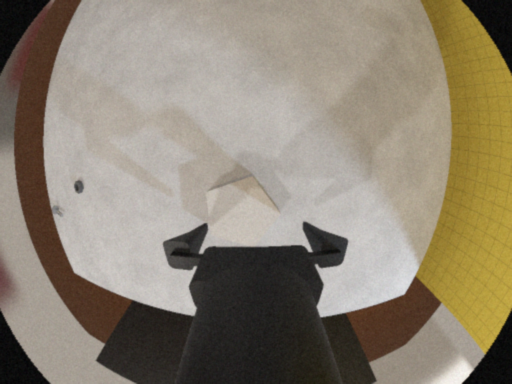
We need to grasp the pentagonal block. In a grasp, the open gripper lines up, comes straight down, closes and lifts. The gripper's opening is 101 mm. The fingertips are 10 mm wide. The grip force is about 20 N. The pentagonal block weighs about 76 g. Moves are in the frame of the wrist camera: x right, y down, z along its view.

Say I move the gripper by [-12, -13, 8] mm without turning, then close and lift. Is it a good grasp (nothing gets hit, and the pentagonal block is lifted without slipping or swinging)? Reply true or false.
true

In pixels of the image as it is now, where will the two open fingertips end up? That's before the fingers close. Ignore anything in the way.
[198, 213] and [290, 212]

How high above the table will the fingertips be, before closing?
13 mm

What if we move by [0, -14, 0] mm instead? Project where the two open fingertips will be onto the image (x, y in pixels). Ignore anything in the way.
[207, 213] and [302, 211]
